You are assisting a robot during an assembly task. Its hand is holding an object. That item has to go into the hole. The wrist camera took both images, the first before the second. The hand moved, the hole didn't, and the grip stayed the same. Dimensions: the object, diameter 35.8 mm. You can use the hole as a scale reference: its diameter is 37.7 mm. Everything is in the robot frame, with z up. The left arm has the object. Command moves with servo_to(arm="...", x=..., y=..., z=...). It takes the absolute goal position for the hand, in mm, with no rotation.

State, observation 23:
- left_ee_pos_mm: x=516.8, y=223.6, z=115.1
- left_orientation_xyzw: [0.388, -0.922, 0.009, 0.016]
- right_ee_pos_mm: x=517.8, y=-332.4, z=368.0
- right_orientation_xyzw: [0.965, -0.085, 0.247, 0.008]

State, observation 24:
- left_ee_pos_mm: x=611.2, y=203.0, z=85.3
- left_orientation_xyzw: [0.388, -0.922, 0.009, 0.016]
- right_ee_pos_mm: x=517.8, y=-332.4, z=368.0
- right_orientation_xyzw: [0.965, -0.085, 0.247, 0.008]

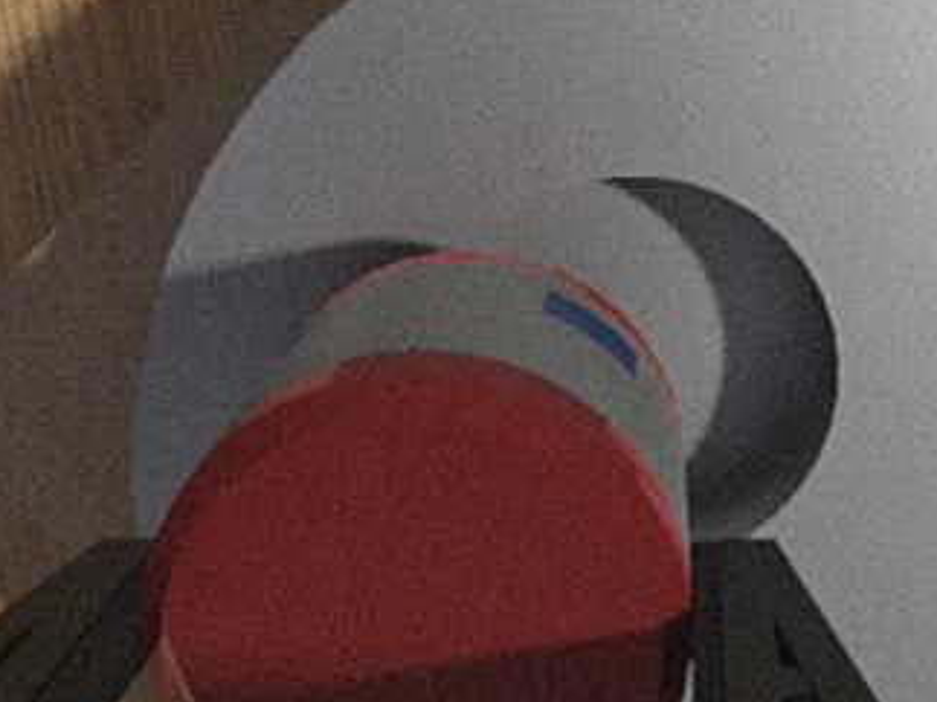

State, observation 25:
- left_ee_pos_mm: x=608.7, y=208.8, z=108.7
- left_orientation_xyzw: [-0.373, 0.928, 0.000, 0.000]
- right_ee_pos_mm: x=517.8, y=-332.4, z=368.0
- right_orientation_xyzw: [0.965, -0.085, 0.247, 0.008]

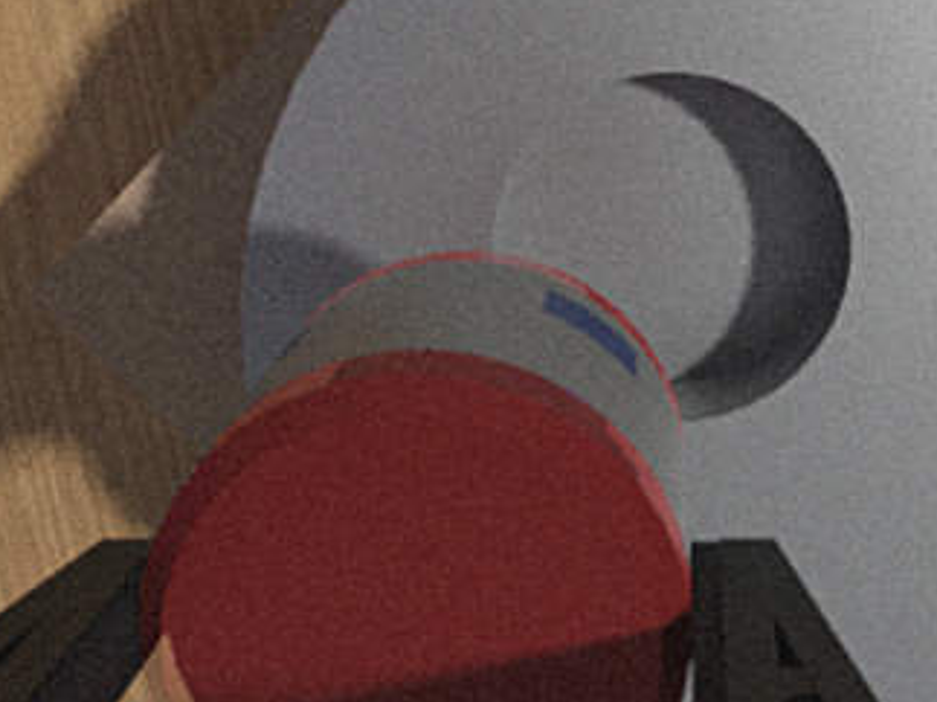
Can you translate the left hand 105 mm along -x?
servo_to(arm="left", x=503.7, y=208.8, z=108.7)
